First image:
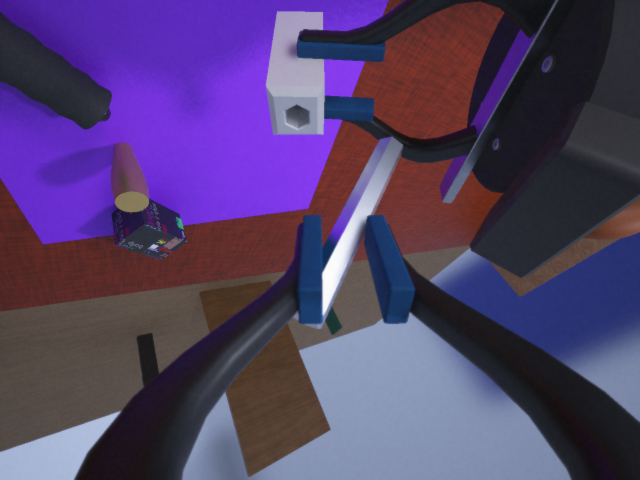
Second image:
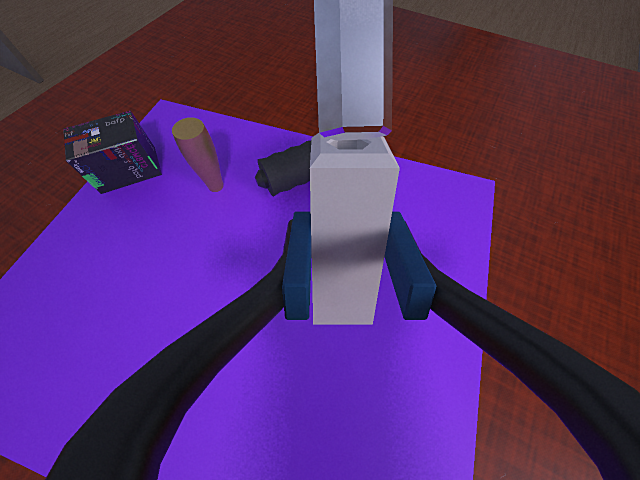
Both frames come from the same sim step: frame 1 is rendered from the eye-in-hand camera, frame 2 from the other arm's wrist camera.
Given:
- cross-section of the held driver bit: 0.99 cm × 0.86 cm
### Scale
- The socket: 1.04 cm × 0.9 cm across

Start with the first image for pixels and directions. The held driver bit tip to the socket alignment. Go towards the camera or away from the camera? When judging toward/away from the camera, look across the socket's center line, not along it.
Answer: towards

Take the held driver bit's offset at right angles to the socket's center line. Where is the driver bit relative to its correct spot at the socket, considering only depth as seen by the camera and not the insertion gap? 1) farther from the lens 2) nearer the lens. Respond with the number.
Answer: 1

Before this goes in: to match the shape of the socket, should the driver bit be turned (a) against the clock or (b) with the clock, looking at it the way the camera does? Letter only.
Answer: b

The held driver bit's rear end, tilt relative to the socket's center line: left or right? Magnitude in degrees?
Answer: left, 26°

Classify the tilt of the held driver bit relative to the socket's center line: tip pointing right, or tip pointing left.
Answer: right

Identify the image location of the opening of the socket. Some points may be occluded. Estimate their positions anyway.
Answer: (297, 117)

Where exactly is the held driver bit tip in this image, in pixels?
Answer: (391, 146)

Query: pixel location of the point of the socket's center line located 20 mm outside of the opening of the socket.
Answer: (295, 154)

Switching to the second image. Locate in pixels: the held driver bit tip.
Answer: (355, 136)

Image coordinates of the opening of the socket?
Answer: (349, 142)

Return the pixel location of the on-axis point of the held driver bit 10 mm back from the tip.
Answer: (354, 53)

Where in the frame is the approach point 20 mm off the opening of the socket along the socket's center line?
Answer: (354, 47)

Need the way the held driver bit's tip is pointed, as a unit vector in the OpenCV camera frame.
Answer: [0.04, 0.98, 0.20]

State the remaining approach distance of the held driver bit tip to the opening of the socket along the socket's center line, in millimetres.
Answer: 12.8 mm

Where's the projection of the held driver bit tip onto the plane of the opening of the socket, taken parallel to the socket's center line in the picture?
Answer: (350, 216)

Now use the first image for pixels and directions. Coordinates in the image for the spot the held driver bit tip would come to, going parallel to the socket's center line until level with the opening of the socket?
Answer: (386, 123)

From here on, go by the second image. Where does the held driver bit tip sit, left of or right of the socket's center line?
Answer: right

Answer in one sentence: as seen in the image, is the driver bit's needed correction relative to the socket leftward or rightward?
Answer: Its needed correction is leftward.
